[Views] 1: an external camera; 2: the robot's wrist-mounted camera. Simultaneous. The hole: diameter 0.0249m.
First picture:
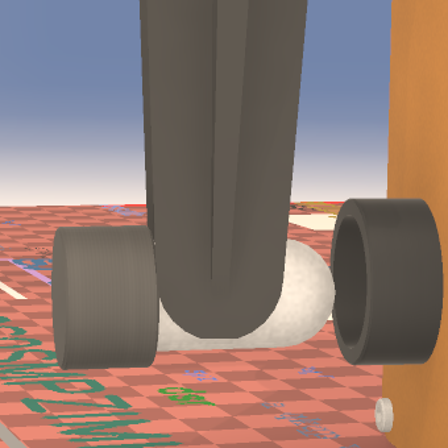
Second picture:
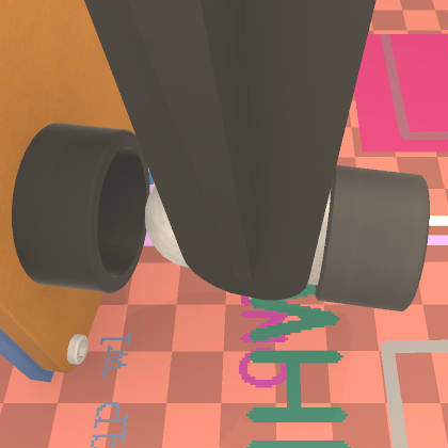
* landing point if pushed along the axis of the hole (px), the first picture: (352, 291)
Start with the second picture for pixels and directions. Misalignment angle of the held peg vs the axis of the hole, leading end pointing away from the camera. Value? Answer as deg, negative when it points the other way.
-1
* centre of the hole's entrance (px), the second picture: (124, 212)
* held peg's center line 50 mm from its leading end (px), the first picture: (63, 298)
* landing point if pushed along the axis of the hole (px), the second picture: (129, 208)
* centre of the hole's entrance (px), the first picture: (349, 281)
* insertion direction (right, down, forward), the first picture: [0.99, 0.01, 0.16]
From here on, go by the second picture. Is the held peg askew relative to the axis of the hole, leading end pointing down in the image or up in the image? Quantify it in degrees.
up, 1°
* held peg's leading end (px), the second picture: (148, 210)
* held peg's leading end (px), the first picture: (332, 291)
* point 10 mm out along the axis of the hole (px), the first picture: (297, 281)
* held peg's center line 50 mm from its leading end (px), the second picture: (406, 243)
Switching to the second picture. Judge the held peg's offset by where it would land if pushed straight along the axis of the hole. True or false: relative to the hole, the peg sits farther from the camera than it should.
True
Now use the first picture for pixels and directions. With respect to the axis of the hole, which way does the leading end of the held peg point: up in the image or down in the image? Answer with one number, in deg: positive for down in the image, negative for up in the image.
-1
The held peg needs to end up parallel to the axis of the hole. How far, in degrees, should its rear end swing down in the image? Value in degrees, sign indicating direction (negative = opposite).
-1
